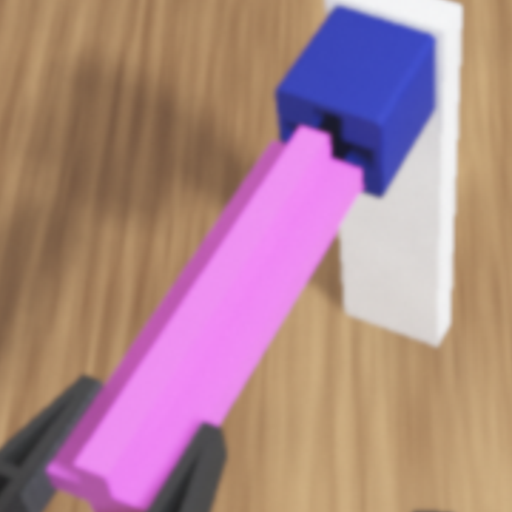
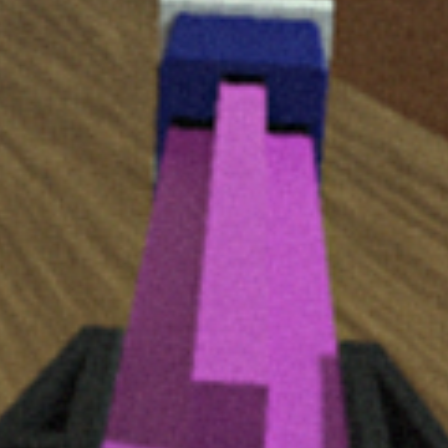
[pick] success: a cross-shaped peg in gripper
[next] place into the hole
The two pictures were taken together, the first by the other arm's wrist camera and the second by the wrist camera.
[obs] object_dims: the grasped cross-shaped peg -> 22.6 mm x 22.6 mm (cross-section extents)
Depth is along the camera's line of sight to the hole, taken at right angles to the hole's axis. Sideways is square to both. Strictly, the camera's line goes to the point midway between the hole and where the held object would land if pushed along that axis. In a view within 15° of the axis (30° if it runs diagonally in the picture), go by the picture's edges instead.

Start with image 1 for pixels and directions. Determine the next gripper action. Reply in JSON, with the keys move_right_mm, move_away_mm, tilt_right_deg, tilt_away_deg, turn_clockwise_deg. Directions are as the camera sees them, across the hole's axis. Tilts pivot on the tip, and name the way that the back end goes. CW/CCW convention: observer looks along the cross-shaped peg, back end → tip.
{"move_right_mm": 0.0, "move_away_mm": -0.1, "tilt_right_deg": 0, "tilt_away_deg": 0, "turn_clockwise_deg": 0}
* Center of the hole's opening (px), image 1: (329, 145)
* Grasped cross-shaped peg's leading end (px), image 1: (317, 164)
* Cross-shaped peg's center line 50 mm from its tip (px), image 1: (212, 326)
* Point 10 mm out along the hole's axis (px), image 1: (310, 175)
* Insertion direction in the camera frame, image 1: [0.37, -0.73, 0.58]
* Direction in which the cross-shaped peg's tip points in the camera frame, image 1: [0.37, -0.73, 0.57]
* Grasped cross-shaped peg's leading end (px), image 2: (238, 153)
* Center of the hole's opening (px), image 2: (239, 140)
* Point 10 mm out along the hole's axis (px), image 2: (238, 160)
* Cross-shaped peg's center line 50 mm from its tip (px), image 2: (232, 286)
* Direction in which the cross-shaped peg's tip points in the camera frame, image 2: [0.01, -0.29, 0.96]
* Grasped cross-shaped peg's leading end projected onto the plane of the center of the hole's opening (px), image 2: (239, 141)
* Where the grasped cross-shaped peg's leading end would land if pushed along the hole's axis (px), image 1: (329, 145)
